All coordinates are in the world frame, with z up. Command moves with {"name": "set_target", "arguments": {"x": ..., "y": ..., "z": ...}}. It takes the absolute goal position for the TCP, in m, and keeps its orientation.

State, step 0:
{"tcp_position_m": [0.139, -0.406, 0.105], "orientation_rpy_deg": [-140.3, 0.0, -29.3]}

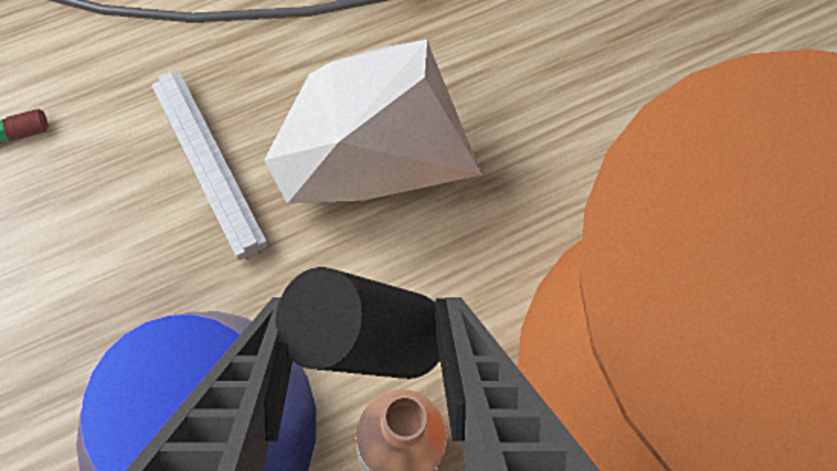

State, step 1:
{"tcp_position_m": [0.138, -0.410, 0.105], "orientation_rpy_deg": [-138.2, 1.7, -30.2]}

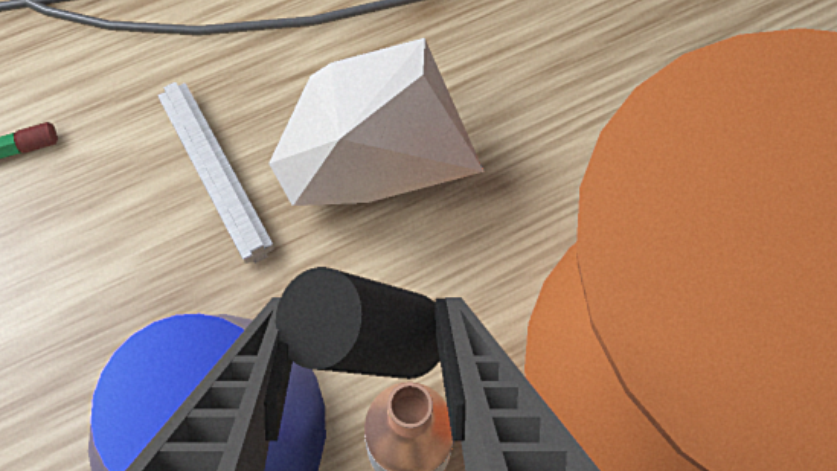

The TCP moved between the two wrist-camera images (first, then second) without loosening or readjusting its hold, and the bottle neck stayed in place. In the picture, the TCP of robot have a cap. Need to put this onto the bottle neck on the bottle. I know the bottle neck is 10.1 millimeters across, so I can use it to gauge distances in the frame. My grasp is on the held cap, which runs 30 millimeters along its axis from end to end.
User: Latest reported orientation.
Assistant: [-138.2, 1.7, -30.2]
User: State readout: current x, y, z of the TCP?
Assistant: [0.138, -0.410, 0.105]
